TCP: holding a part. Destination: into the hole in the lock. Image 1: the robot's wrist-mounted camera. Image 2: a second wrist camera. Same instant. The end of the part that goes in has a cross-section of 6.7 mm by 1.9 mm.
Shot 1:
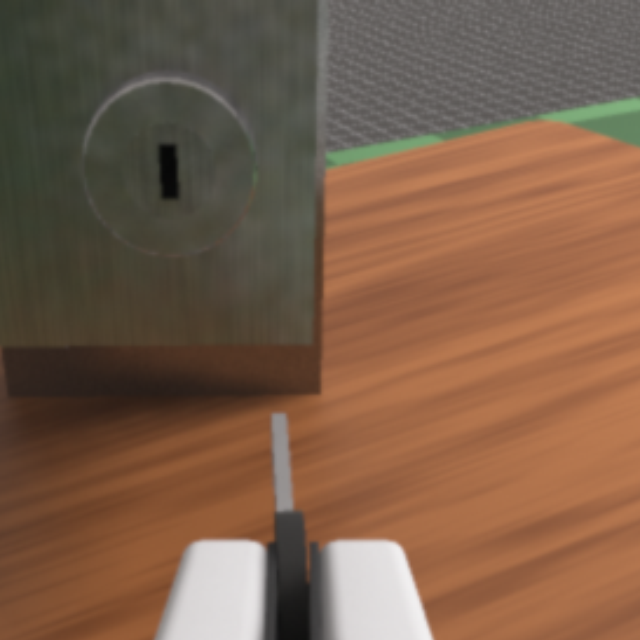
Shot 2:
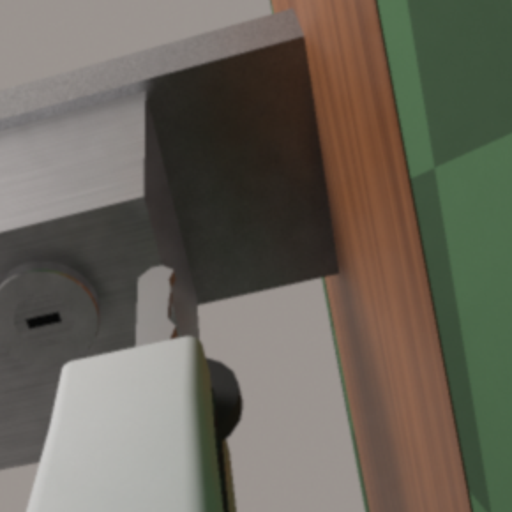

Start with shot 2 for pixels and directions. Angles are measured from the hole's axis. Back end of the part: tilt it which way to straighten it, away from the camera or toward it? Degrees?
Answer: Away from the camera, 2°
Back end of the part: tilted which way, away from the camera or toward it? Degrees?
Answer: Toward the camera, 2°
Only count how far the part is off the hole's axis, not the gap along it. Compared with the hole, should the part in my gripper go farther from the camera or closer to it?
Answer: It should go farther from the camera.
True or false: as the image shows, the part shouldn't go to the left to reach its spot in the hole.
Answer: False
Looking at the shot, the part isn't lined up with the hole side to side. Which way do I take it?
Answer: Left
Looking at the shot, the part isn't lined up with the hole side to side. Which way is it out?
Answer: Right
